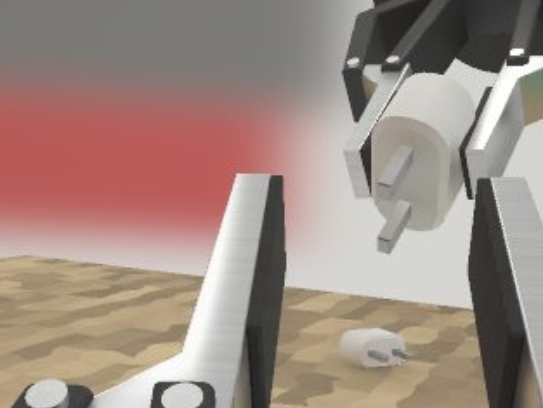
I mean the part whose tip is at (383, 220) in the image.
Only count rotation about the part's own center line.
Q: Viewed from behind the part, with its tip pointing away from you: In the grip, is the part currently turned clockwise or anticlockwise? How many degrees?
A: 14° anticlockwise
